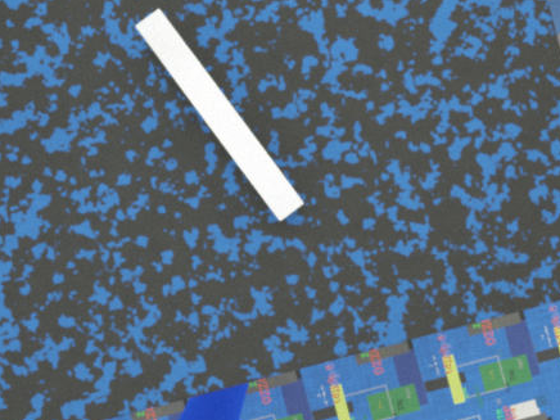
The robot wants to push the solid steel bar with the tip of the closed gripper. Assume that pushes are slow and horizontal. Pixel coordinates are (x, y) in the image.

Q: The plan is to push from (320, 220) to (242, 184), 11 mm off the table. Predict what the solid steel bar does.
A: It slides, and turns clockwise by about 15° (seen from above).

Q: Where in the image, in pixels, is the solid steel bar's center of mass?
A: (222, 117)

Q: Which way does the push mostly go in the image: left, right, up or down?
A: left
